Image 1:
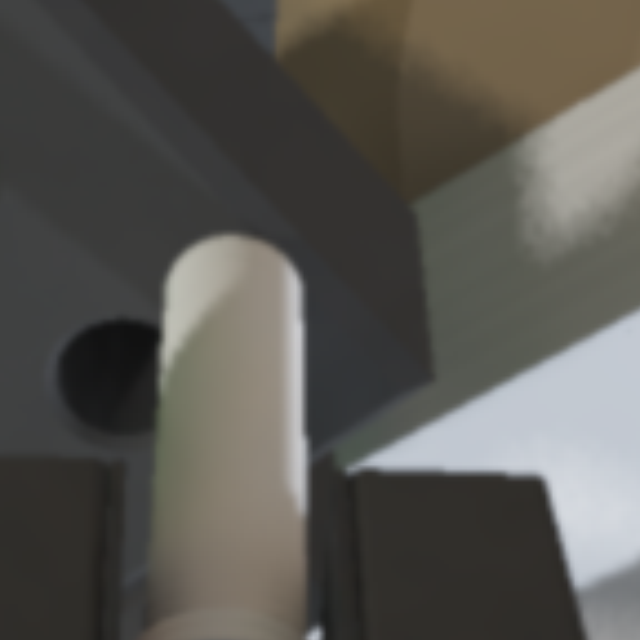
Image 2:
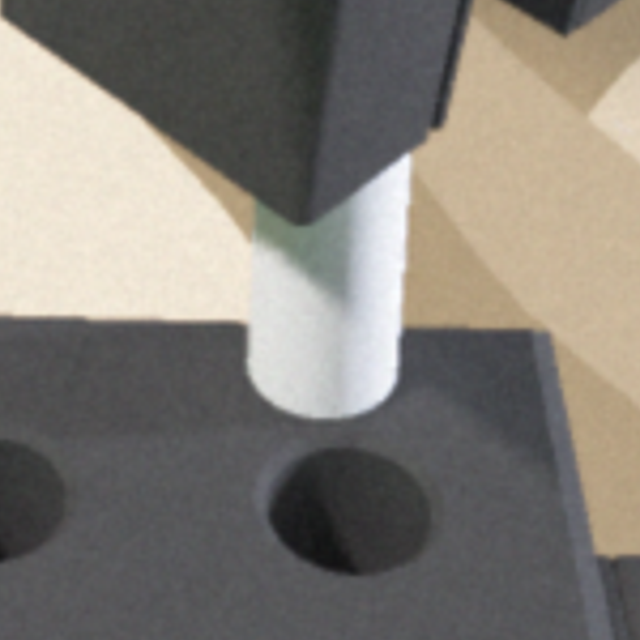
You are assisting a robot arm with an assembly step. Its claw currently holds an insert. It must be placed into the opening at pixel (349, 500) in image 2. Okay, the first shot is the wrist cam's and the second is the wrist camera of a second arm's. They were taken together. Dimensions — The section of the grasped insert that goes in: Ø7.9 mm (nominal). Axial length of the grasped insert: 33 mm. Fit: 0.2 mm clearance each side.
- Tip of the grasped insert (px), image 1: [233, 294]
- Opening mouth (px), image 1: [123, 384]
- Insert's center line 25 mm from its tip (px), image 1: [226, 603]
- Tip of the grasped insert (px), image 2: [321, 364]
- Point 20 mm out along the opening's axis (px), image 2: [375, 180]
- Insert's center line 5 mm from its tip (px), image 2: [325, 291]
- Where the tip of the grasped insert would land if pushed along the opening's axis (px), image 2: [321, 367]
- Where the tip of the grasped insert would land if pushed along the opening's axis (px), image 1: [233, 292]
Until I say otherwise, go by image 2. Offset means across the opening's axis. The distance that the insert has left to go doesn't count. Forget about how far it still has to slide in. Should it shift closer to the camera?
Yes
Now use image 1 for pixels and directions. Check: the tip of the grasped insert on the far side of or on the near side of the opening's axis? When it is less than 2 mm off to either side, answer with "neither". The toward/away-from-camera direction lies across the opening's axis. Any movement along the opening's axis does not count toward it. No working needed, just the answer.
Near side
